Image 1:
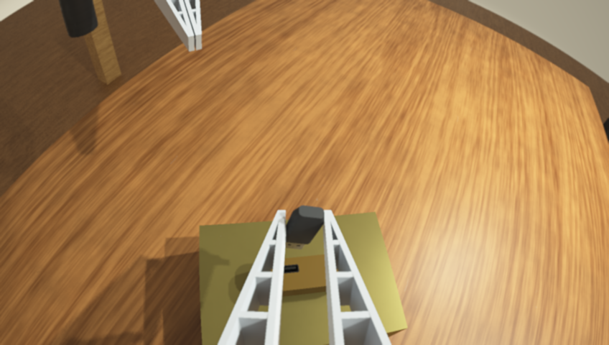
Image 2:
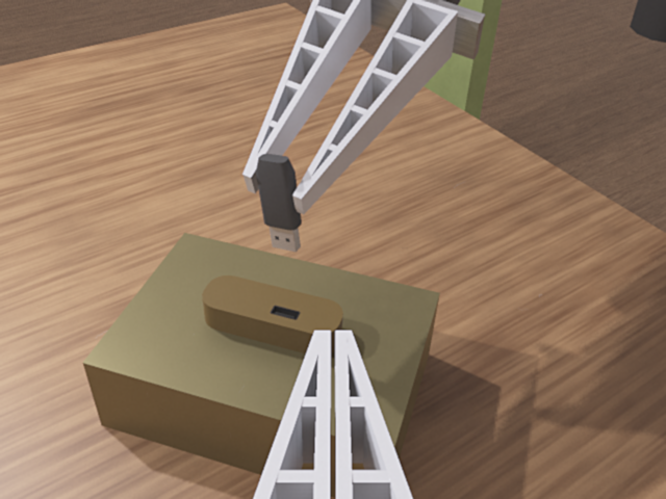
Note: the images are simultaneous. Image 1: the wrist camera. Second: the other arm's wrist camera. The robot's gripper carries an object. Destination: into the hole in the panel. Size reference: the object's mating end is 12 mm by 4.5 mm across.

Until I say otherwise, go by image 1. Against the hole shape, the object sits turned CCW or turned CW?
CW
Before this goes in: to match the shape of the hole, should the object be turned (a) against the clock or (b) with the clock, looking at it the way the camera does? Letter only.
a
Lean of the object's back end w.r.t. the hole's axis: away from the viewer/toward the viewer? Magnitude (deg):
1° toward
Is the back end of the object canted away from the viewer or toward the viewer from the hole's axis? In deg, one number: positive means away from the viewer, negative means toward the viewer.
-1
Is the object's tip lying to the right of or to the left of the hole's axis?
left
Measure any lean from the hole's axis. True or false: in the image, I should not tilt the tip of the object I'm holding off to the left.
True
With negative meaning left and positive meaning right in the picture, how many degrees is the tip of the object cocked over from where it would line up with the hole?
-9°
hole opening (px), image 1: [289, 269]
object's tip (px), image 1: [291, 245]
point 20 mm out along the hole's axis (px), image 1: [291, 258]
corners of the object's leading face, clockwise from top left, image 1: [281, 240], [301, 242], [301, 249], [281, 247]
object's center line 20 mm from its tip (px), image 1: [300, 231]
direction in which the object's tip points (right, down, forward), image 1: [-0.25, 0.56, 0.79]
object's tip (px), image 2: [286, 247]
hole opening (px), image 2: [285, 312]
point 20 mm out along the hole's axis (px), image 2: [284, 281]
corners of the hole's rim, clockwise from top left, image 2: [274, 306], [299, 312], [295, 319], [271, 312]
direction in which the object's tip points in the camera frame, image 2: [0.09, 0.82, 0.56]
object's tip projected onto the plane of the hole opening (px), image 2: [287, 313]
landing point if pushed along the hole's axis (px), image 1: [287, 269]
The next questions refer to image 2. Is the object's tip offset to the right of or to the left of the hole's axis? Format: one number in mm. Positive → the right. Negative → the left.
1.0
